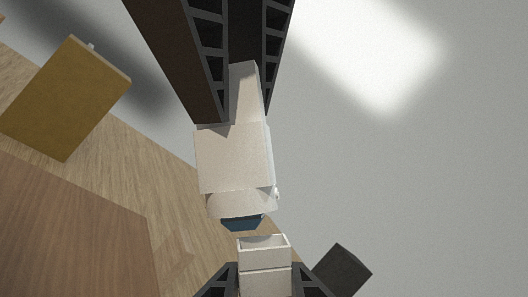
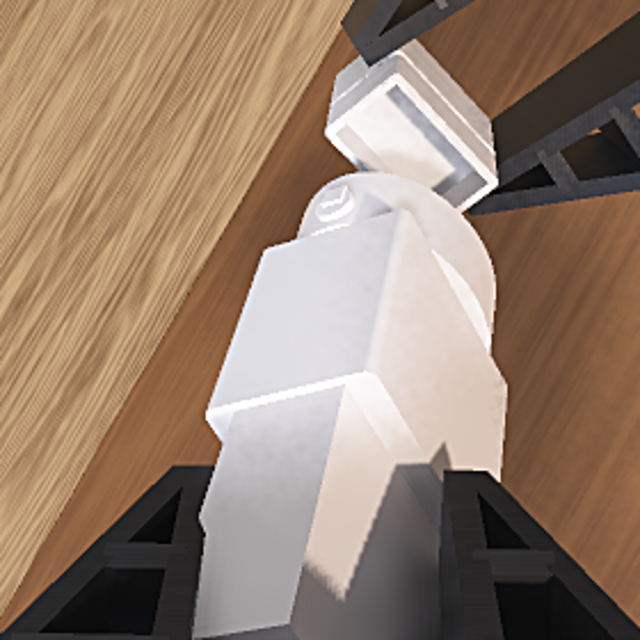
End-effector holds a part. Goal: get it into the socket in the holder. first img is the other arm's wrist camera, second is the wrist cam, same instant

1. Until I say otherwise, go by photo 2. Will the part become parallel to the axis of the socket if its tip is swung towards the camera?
no

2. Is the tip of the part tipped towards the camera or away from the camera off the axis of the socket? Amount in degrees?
11° towards

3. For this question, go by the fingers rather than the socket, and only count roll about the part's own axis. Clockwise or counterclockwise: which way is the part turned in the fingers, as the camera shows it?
counterclockwise

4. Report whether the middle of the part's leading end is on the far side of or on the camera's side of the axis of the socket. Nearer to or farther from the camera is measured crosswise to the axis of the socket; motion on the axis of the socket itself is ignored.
far side

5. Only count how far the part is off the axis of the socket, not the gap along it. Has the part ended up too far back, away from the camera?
Yes

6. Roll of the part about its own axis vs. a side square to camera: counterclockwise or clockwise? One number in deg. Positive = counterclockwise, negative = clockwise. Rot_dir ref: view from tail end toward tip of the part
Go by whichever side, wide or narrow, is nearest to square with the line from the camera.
35

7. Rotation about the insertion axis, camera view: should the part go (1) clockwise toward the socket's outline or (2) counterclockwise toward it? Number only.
2

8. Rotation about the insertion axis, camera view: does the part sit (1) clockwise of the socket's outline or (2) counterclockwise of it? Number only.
1
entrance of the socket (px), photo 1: (262, 241)
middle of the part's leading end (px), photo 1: (244, 229)
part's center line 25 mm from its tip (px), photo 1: (238, 175)
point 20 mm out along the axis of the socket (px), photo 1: (261, 196)
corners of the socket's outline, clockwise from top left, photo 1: (238, 238), (282, 234), (288, 245), (240, 249)
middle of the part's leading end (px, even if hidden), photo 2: (405, 233)
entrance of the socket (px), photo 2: (411, 158)
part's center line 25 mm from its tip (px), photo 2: (379, 356)
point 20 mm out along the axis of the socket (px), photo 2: (409, 223)
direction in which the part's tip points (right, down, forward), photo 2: [0.19, -0.48, 0.86]
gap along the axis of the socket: 3 mm
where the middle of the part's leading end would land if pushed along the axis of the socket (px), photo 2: (405, 223)
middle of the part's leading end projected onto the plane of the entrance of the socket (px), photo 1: (245, 236)

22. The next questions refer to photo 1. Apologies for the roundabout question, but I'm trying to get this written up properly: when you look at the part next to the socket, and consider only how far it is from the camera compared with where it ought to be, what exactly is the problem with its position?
It's too far from the camera
